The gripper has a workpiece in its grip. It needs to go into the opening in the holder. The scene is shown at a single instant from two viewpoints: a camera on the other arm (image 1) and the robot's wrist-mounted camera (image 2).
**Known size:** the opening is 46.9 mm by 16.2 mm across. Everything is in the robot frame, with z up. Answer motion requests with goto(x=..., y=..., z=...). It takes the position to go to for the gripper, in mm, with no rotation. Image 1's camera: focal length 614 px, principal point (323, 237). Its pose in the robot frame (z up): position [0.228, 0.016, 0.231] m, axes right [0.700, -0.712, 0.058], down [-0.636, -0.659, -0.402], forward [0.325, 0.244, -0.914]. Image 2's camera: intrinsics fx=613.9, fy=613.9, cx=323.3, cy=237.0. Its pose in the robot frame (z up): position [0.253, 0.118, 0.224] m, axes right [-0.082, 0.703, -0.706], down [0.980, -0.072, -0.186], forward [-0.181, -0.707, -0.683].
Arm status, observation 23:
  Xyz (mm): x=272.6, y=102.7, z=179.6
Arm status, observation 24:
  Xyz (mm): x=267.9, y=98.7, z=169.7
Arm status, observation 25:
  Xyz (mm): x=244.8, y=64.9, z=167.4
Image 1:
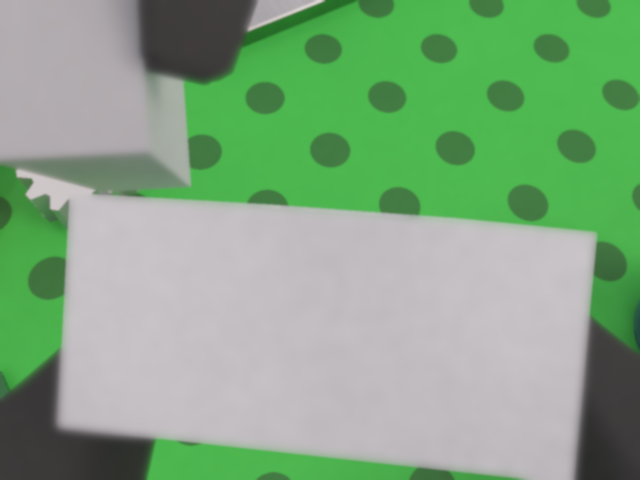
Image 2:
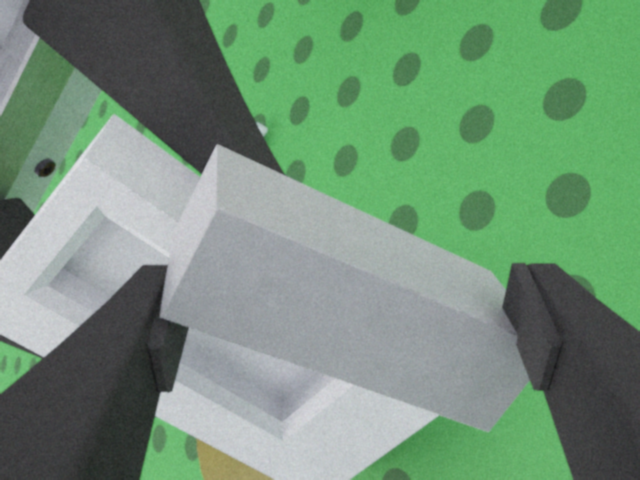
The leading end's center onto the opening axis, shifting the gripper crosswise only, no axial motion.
goto(x=259.8, y=42.8, z=174.1)
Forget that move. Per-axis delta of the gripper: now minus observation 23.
x=-27.8, y=-37.8, z=-12.2
